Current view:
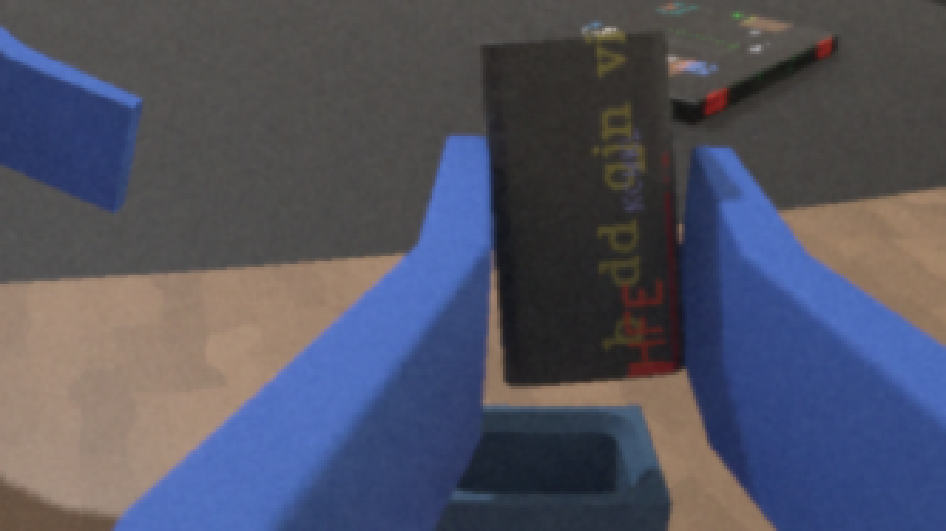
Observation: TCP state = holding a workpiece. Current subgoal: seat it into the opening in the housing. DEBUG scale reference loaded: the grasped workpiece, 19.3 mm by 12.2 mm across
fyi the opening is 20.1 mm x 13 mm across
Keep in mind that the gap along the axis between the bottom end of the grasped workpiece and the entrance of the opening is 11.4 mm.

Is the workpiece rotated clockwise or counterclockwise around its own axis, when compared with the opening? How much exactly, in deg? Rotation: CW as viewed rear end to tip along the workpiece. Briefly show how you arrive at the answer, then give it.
Across its tip, its midline runs from (502, 374) to (679, 359)
Matched to the opening, that would run from (502, 375) to (678, 358)
So it's rolled about 2° clockwise
Final answer: 2° clockwise
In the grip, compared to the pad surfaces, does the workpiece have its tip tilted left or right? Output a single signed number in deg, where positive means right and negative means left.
7
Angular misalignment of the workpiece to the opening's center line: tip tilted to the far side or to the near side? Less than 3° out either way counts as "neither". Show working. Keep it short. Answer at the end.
If it were straight, the workpiece would be seen about 60° from end-on
It's seen about 74° from end-on
Its rear end leans 74 - 60 = 14° to the far side, so its tip points to the near side
Final answer: near side
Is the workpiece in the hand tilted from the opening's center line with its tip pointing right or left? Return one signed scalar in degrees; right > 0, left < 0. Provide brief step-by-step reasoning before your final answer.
Tip at (591, 367)
30 mm back along its center line: (574, 92)
If it were straight, that would be at (617, 105)
The difference has a component of 44.3 px left
At about 9.75 px/mm, that's 44.3 / 9.75 = 4.5 mm
Its rear end leans asin(4.5 / 30) = 9° that way, so its tip points right
Final answer: 9
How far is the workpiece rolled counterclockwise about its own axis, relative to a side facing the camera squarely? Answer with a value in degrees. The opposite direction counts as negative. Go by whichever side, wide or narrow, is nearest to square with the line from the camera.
5
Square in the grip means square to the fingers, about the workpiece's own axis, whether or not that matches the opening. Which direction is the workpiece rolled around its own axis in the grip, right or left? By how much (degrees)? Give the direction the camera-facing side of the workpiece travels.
1° left
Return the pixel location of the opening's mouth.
(539, 450)
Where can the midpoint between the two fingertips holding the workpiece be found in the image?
(583, 233)
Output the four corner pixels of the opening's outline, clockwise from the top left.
(448, 418), (618, 418), (636, 482), (452, 483)
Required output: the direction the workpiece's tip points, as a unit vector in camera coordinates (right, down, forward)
[0.07, 1.00, -0.01]
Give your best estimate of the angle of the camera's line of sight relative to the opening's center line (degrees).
56
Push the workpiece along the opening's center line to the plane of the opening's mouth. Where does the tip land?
(582, 452)
